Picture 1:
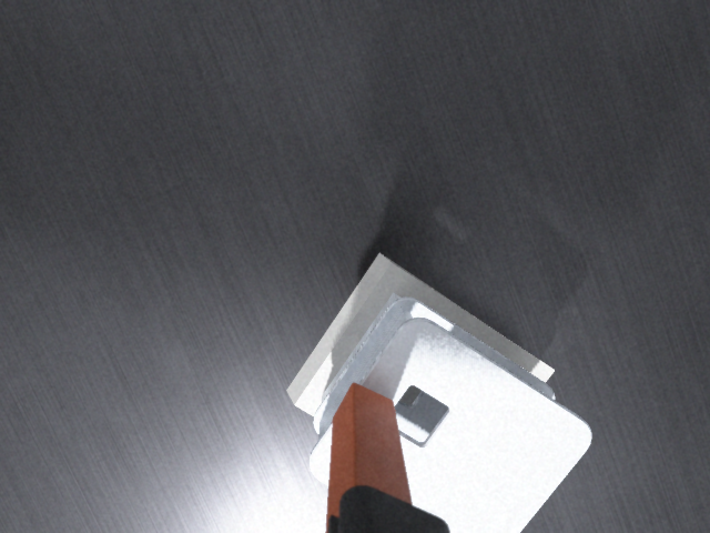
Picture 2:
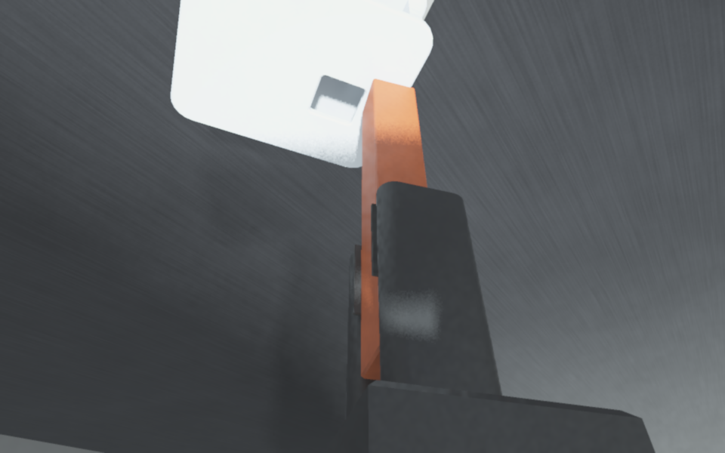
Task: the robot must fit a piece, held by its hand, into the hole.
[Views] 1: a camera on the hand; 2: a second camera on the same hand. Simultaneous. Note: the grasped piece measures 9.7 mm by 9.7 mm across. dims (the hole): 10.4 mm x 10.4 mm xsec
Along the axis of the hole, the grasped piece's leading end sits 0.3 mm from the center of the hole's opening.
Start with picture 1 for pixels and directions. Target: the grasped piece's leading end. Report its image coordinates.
[362, 409]

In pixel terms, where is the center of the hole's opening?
[417, 416]

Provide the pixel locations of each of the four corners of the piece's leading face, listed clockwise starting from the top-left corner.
[352, 380], [394, 400], [372, 437], [331, 419]

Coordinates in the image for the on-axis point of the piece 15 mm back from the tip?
[365, 453]

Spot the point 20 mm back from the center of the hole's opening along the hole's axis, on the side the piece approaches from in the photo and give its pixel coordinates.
[437, 474]

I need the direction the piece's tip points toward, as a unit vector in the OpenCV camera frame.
[-0.01, -0.23, 0.97]

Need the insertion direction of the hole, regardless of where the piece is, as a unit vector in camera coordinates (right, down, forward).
[-0.03, -0.19, 0.98]

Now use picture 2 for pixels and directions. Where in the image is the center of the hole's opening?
[336, 101]

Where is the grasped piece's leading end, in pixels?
[387, 100]

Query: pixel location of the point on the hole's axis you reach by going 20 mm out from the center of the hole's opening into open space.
[331, 160]

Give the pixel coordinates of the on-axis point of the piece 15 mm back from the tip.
[390, 141]

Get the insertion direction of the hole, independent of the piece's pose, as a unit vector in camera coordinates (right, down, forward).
[0.01, -0.76, 0.64]

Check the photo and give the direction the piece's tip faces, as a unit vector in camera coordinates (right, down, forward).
[0.00, -0.74, 0.67]

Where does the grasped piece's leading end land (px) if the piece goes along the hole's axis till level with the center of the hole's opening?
[387, 100]

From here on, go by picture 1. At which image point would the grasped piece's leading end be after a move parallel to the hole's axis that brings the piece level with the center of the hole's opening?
[362, 409]

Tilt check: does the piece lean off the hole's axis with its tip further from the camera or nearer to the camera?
nearer

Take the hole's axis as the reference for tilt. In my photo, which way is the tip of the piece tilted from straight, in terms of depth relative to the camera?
Toward the camera

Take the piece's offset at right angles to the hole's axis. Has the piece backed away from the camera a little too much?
No

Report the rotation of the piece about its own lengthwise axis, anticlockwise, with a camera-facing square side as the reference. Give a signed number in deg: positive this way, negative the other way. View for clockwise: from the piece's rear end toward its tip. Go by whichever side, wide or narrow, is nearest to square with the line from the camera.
-30

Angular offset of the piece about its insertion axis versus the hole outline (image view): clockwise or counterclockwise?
counterclockwise

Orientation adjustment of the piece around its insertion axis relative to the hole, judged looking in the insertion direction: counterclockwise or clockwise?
clockwise

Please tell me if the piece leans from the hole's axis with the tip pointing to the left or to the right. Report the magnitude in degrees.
right, 2°
